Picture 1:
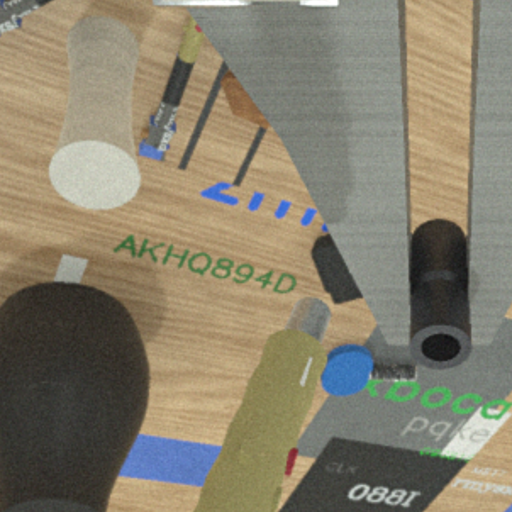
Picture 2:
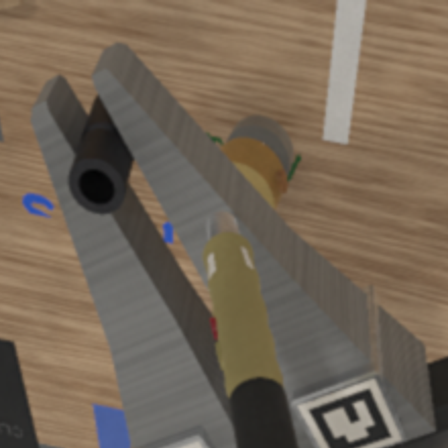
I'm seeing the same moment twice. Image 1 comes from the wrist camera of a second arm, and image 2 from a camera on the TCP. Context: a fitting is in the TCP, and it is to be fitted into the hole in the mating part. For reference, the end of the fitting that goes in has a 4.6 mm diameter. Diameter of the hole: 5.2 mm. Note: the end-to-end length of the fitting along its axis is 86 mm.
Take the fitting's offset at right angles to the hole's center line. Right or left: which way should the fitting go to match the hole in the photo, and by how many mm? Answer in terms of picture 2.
Left, 18 mm

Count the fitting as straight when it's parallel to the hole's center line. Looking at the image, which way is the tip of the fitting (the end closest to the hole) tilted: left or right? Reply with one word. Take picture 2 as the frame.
left

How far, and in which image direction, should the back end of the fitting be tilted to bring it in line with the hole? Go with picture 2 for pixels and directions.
9.8° to the left

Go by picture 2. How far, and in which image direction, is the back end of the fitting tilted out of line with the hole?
9.8° to the right
